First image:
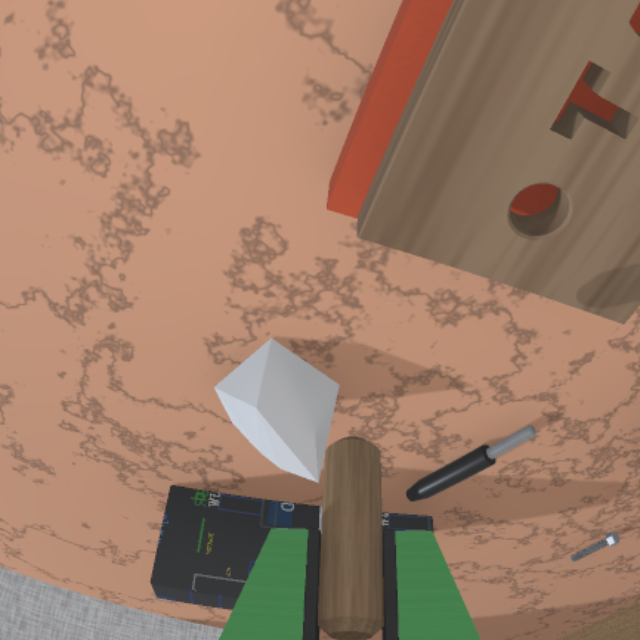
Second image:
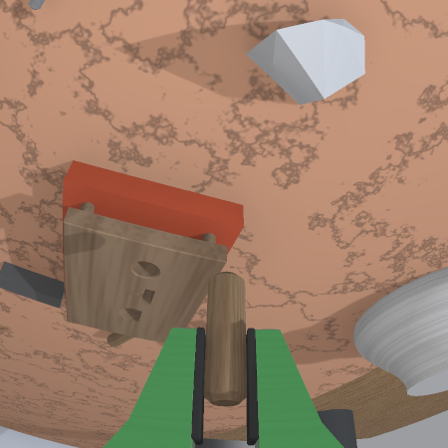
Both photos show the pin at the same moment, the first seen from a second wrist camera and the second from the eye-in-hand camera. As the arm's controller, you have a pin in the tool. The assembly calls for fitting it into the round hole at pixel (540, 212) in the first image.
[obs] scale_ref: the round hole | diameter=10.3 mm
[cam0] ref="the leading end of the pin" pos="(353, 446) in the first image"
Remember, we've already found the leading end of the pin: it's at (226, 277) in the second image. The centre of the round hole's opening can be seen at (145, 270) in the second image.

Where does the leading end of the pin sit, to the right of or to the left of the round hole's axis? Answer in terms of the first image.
Left
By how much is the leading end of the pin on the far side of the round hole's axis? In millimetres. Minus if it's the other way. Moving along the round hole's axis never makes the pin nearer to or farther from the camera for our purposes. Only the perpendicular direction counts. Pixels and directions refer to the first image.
24.4
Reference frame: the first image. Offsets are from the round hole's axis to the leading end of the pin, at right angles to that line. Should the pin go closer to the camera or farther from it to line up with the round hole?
Closer
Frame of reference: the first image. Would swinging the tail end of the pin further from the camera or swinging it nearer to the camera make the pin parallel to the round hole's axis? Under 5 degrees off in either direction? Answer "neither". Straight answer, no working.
neither
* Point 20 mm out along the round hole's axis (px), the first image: (575, 289)
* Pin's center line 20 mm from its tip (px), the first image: (351, 556)
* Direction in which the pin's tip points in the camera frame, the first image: [-0.01, -0.68, 0.73]
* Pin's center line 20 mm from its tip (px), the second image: (225, 350)
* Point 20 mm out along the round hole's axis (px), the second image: (137, 318)
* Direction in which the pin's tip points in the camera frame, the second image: [-0.01, -0.68, 0.73]
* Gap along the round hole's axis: 23.2 mm
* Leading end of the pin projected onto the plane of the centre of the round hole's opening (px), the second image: (227, 211)
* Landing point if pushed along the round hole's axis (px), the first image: (354, 347)
